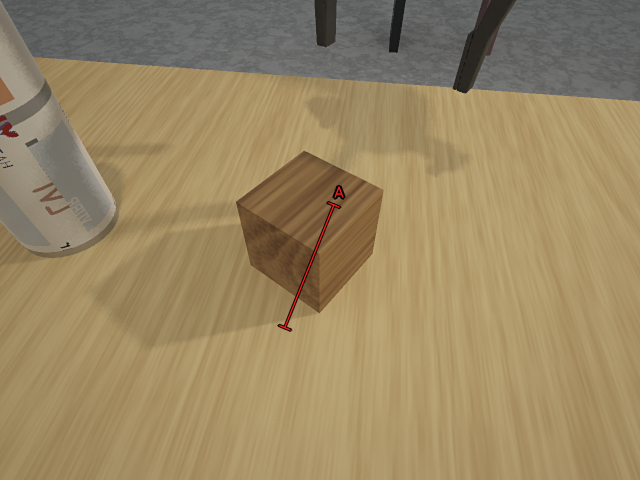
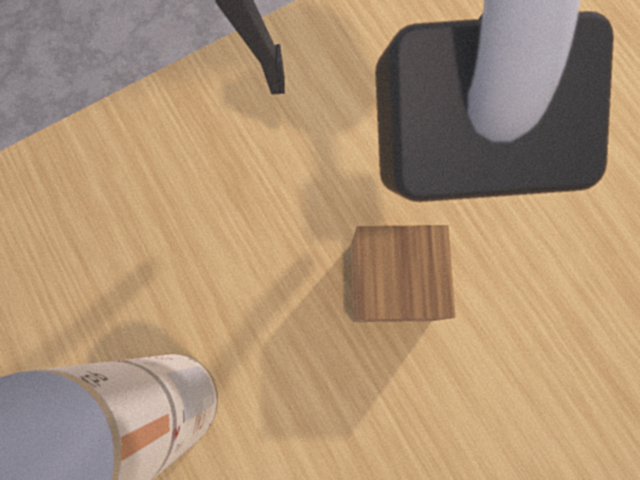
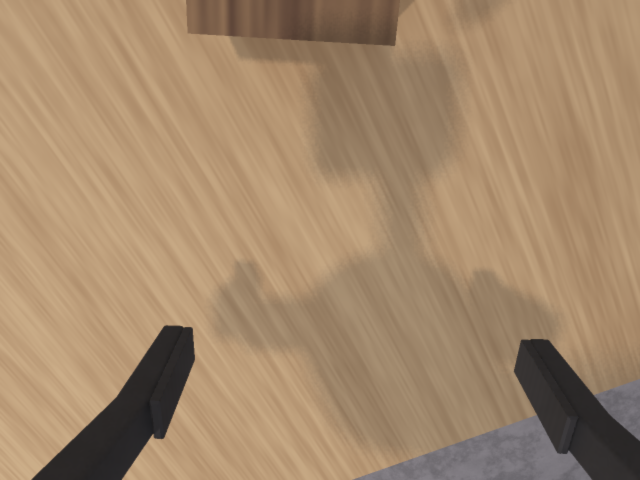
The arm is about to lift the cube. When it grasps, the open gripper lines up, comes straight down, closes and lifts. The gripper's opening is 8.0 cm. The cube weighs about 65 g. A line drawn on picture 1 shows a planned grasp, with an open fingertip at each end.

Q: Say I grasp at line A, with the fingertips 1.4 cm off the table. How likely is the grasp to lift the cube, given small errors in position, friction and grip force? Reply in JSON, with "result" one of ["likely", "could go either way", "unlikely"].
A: {"result": "likely"}

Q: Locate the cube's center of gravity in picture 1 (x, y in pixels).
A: (311, 230)
